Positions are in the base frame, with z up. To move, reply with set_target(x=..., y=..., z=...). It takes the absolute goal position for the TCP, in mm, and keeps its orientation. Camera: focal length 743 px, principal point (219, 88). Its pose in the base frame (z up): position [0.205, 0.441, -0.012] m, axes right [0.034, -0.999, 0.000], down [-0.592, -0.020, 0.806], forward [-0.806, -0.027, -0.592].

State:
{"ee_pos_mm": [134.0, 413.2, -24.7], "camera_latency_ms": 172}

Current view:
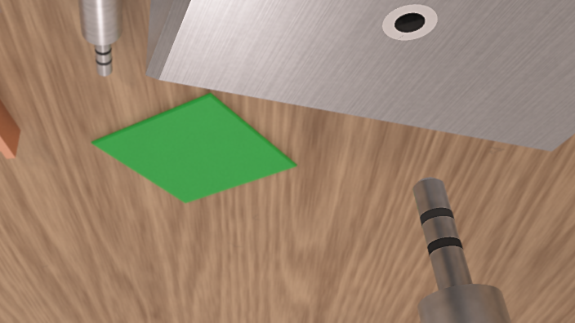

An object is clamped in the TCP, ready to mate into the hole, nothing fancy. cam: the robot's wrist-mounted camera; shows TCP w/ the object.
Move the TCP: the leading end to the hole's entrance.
set_target(x=136.1, y=412.3, z=-46.8)
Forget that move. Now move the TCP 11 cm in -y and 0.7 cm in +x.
set_target(x=141.0, y=303.2, z=-24.7)
